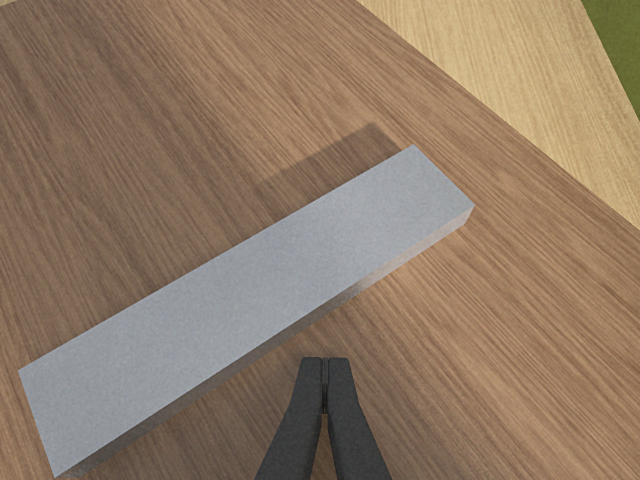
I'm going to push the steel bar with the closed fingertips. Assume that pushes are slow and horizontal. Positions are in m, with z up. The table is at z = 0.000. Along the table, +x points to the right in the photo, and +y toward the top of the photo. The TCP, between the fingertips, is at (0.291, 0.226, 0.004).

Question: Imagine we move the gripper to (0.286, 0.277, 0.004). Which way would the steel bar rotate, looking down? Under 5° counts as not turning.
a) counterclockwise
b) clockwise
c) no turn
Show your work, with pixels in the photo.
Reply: The push goes from (325, 372) to (313, 238).
In the photo, it goes mostly up.
The center of mass is at (269, 287).
The push's line passes right of the center of mass.
Pushing up, right of the center of mass, turns it counterclockwise.
Answer: a

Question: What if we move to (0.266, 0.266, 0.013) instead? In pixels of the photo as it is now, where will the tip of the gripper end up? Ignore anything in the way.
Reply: (255, 251)

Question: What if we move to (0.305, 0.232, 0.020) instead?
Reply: (371, 341)
